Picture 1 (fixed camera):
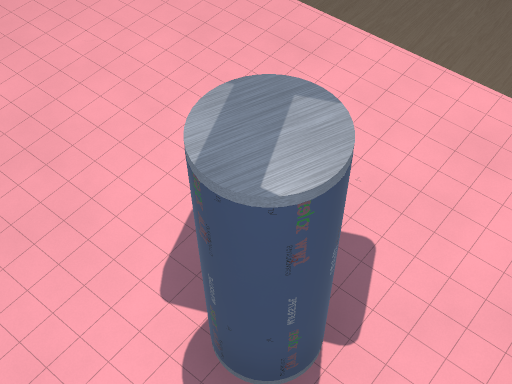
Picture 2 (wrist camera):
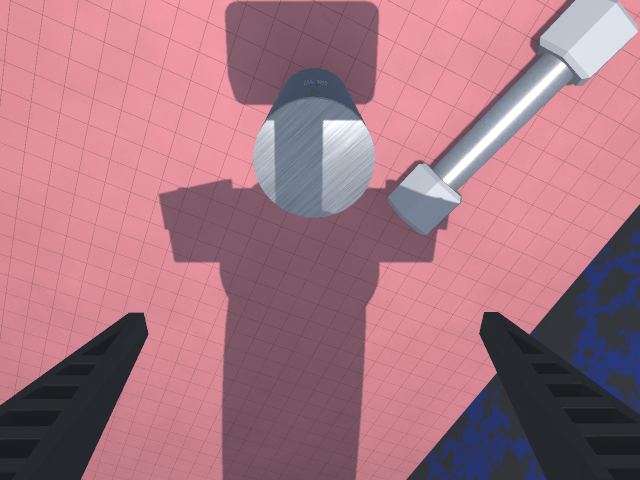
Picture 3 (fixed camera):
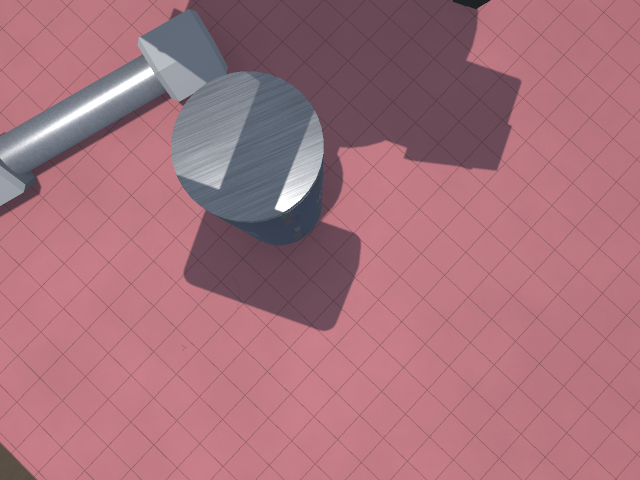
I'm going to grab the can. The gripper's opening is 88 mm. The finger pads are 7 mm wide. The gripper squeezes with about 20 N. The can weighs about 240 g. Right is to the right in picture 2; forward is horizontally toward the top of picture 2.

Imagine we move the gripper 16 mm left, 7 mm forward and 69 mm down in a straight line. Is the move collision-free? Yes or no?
Yes
